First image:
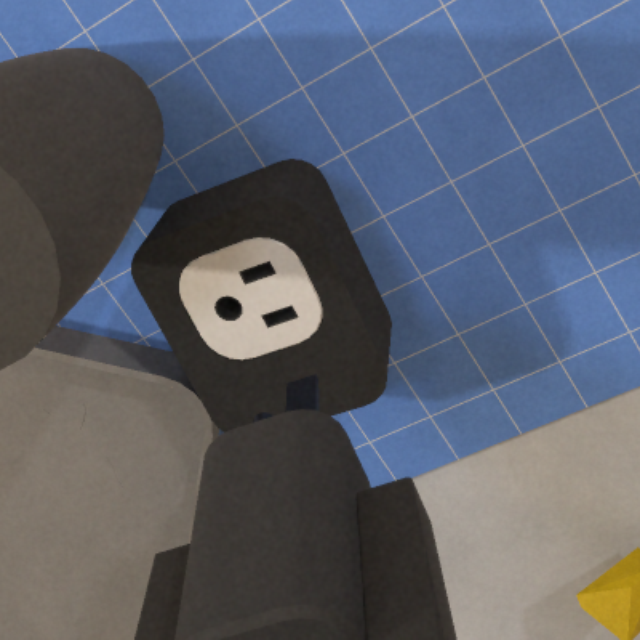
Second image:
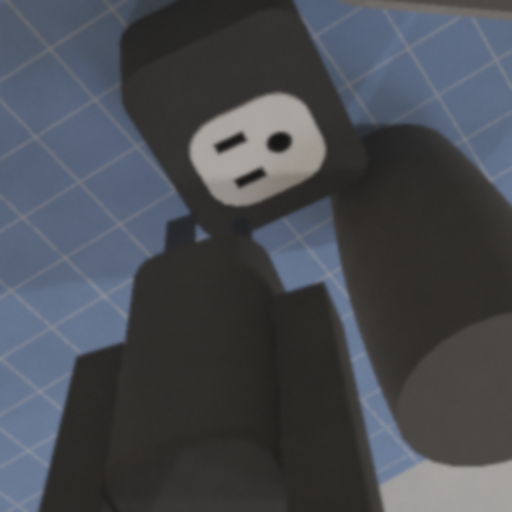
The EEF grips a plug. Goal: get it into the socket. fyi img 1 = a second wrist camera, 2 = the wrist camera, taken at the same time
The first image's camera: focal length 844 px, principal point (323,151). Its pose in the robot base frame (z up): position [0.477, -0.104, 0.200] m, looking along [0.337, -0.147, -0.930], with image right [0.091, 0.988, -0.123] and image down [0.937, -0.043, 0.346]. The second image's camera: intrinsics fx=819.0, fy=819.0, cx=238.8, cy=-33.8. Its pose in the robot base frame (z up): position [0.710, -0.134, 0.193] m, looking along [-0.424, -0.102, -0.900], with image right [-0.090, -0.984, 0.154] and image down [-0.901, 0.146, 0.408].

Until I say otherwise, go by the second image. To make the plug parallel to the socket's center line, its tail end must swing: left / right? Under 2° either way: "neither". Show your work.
Leading end at (215,233)
50 mm back along its center line: (211,449)
If it were straight, that would be at (255,453)
The difference has a component of 41.2 px left
At about 6.36 px/mm, that's 41.2 / 6.36 = 6.5 mm
Its tail end leans asin(6.5 / 50) = 7° that way, so its leading end points right
Answer: Right

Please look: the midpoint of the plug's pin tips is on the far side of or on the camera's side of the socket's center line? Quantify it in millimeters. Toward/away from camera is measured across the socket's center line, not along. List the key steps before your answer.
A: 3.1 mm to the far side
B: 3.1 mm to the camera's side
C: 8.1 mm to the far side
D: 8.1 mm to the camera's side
The second image: leading end at (215,233), socket at (258,152)
The first image: leading end at (290,411), socket at (249,301)
Let g be the gap along the axis, d the offset away from the second image's camera, and s the offset to the right in the second image
s ≈ -14.1 mm
In the second image it looks 13.8 mm out along the axis: 0.62 g + 0.78 d + 0.04 s = 13.8
In the first image it looks 17.6 mm out along the axis: 0.54 g - 0.72 d + 0.44 s = 17.6
Solving: g = 33.3 mm, d = -8.1 mm
Answer: D

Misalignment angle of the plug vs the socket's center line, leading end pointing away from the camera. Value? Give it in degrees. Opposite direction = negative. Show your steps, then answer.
If it were straight, the plug would be seen about 43° from end-on
It's seen about 40° from end-on
Its tail end leans 43 - 40 = 3° towards the camera, so its leading end points away from the camera
Answer: 3

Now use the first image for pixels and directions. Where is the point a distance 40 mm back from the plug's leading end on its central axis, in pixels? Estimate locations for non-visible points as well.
(285,575)

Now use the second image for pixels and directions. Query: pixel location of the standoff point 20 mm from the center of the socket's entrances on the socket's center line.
(273,204)

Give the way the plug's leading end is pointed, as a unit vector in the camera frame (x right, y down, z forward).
[-0.02, -0.38, 0.92]

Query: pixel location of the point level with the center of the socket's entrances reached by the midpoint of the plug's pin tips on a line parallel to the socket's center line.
(198,140)

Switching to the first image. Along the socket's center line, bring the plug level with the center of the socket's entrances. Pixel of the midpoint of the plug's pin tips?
(312,324)
